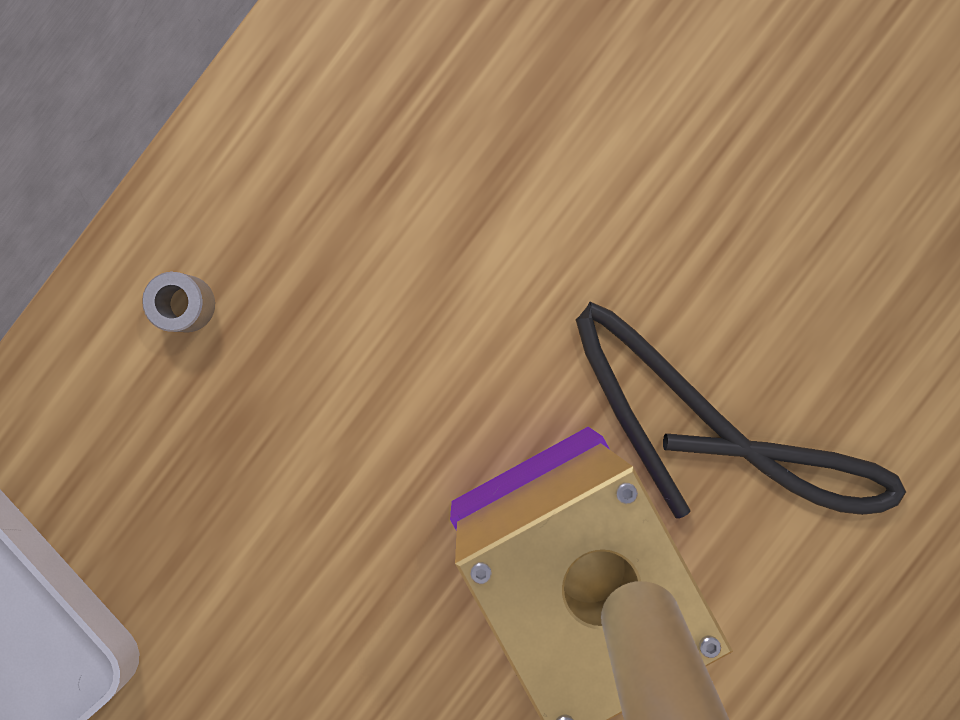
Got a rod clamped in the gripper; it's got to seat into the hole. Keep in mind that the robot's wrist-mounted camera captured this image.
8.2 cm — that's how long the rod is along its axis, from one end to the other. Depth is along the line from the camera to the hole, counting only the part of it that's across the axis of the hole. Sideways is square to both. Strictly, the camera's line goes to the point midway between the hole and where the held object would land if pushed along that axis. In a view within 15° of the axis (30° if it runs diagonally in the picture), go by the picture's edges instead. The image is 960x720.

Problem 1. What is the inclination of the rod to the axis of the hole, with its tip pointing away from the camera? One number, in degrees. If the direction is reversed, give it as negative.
-6
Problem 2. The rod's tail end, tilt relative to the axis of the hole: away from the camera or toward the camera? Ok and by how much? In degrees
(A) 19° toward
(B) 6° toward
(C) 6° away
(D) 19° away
C
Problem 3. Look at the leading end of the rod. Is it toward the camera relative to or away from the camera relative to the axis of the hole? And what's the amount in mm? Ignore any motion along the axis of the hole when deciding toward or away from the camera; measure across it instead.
4.7 mm away
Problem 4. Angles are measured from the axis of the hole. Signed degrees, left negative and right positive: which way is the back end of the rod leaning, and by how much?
-8°
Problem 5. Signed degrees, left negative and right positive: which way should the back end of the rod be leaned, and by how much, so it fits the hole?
+8°
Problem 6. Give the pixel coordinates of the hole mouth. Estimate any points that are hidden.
[602, 589]
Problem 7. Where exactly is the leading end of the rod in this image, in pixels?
[639, 614]
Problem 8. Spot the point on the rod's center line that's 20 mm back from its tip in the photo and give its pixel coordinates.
[654, 659]
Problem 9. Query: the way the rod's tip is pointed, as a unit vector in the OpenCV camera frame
[0.05, -0.18, 0.98]
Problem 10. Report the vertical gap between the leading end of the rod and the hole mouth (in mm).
15.3
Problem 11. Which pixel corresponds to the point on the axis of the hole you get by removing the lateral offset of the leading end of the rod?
[613, 609]
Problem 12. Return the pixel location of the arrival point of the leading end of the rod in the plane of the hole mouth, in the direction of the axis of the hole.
[626, 593]
